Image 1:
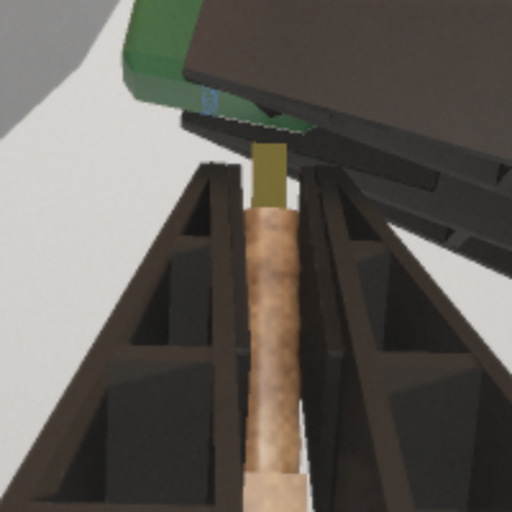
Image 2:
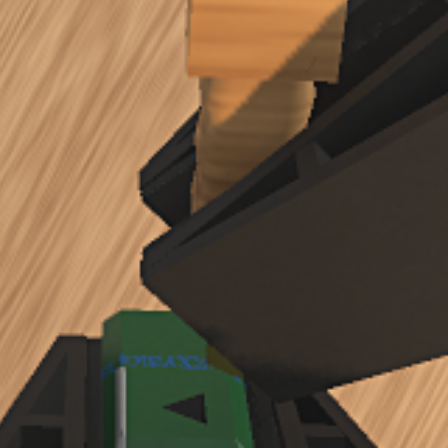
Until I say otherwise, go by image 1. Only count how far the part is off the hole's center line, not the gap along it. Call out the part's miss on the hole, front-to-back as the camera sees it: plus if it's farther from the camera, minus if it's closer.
-3 mm

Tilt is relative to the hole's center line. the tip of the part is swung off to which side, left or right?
left

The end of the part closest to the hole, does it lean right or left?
It leans left.

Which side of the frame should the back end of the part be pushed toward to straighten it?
Left
